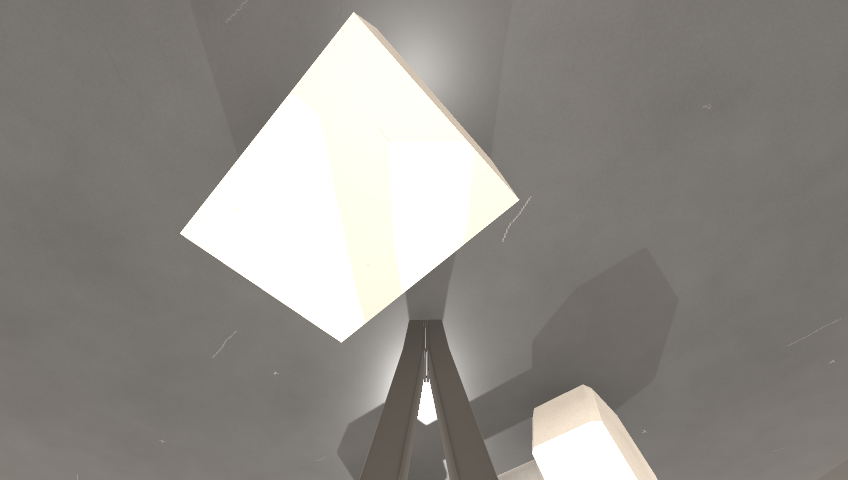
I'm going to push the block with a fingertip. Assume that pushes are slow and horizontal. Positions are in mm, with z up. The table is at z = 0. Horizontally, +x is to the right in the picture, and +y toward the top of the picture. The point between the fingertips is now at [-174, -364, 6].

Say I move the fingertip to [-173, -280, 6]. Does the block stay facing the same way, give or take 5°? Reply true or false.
false

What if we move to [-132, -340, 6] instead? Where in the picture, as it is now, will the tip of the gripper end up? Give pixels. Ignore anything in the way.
[523, 294]

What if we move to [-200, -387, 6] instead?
[372, 370]

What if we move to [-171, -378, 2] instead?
[431, 351]

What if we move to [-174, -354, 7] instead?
[425, 321]

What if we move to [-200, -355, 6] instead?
[367, 322]

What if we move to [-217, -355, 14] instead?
[325, 336]
